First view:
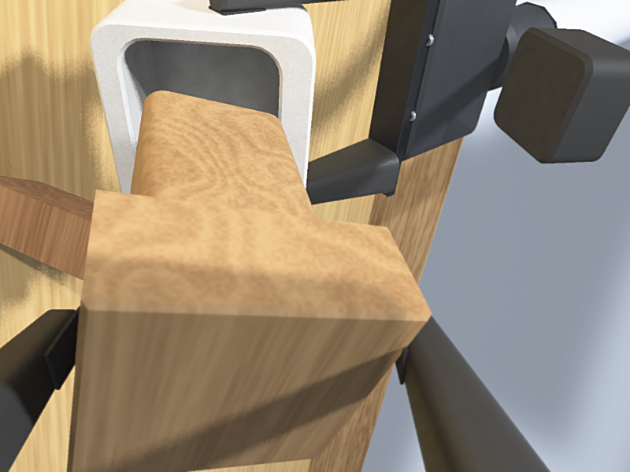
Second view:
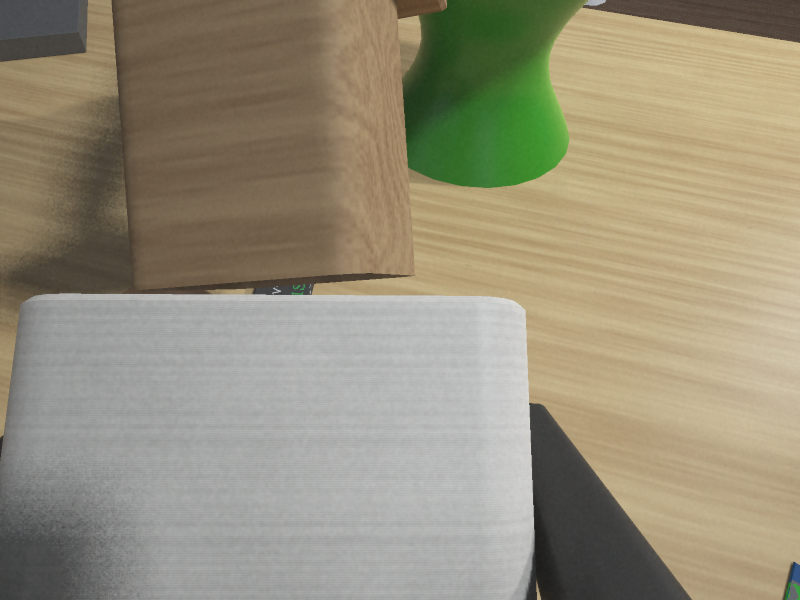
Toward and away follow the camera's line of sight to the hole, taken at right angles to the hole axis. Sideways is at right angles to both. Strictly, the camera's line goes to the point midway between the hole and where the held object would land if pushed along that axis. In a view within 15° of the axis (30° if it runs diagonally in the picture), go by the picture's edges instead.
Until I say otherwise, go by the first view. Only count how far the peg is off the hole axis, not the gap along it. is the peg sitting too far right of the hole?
yes

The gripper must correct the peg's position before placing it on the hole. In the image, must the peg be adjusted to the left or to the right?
To the left

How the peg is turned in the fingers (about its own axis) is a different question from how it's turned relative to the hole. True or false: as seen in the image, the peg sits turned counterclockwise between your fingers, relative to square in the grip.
False

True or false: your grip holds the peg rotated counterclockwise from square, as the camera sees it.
False

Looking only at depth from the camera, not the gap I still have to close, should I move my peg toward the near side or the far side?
Toward the near side.

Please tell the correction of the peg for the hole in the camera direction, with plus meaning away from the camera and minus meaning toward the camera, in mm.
-8.6 mm

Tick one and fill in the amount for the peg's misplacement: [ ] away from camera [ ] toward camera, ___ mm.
Away from camera, 8.6 mm

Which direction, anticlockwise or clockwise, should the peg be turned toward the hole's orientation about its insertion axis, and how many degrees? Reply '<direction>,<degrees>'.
anticlockwise,16

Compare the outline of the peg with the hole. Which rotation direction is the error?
Clockwise

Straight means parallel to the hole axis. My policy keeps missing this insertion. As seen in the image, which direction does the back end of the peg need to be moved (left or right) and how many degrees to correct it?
Left, 13 degrees
